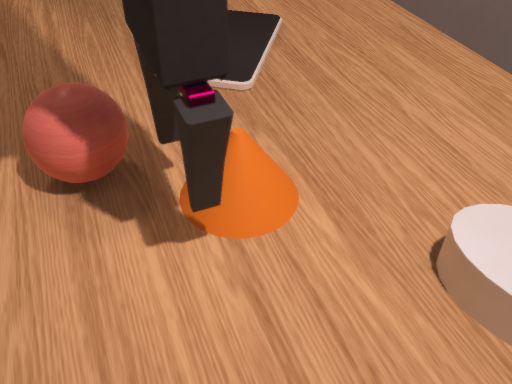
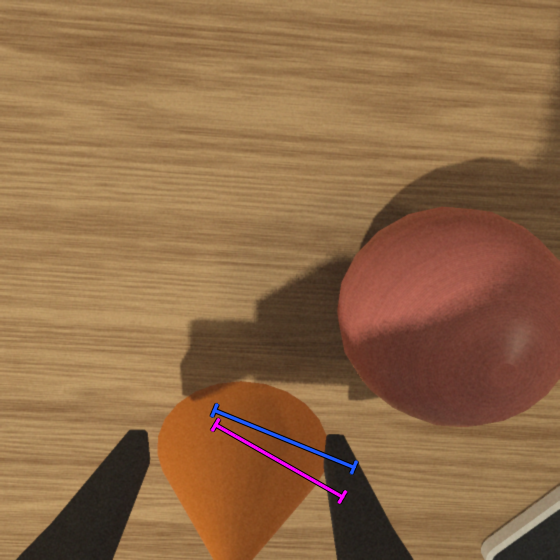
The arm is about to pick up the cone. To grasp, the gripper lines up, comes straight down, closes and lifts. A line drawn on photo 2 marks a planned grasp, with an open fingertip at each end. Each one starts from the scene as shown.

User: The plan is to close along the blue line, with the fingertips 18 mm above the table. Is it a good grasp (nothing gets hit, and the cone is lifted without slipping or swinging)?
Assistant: No.

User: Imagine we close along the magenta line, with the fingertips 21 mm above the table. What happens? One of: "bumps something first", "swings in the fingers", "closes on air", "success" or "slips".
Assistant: slips
